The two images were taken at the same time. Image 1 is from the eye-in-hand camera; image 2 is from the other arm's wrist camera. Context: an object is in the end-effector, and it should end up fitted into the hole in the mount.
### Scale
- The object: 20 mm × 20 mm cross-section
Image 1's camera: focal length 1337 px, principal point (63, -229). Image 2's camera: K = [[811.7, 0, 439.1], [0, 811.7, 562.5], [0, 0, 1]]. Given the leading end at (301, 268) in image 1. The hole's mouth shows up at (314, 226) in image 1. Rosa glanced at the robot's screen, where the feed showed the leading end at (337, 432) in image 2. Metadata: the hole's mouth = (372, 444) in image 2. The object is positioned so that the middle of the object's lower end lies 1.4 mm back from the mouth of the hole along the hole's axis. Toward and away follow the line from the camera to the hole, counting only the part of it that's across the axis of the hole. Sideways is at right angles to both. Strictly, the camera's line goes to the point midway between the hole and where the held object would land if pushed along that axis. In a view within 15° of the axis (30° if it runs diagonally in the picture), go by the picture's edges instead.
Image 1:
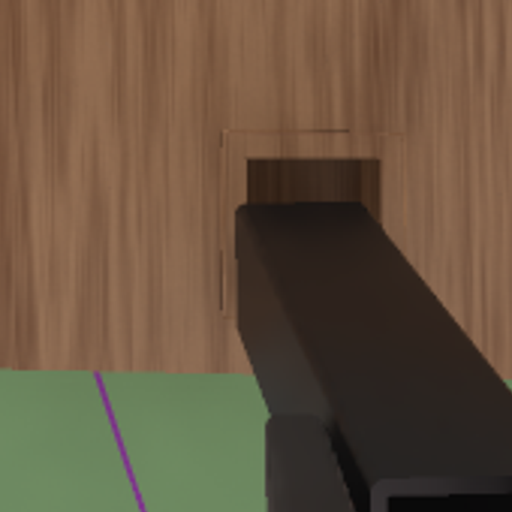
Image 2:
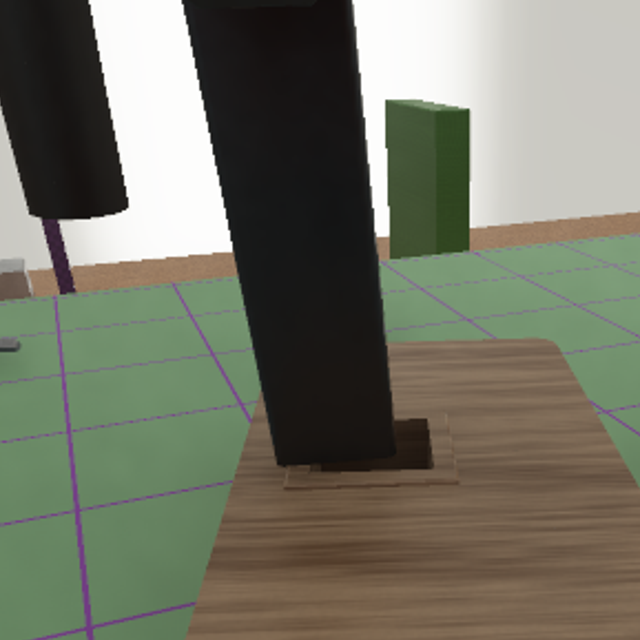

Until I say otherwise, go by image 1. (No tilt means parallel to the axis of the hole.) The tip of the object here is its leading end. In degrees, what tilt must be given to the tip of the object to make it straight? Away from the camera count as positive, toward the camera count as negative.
+5°
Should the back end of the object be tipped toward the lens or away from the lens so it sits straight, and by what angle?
Toward the lens, 5°
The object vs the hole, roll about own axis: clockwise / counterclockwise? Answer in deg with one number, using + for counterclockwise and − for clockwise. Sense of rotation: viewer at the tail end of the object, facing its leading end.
1
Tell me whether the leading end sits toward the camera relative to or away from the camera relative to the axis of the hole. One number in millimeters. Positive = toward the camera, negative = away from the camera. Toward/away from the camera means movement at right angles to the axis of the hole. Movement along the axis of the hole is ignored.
-4.6
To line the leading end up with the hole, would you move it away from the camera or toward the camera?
Toward
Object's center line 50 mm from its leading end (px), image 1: (390, 426)
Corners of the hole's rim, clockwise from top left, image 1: (246, 157), (380, 158), (382, 295), (247, 293)
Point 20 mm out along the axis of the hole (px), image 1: (333, 266)
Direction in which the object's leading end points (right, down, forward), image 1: [-0.02, 0.01, 1.00]
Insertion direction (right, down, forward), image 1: [0.06, 0.06, 1.00]
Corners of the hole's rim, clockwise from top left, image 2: (316, 422), (427, 418), (434, 468), (309, 473)
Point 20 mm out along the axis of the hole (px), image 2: (365, 330)
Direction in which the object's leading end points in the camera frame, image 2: [0.05, 0.78, 0.62]
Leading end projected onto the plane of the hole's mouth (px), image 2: (338, 440)
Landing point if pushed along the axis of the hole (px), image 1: (300, 265)
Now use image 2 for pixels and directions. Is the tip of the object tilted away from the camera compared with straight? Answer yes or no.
yes
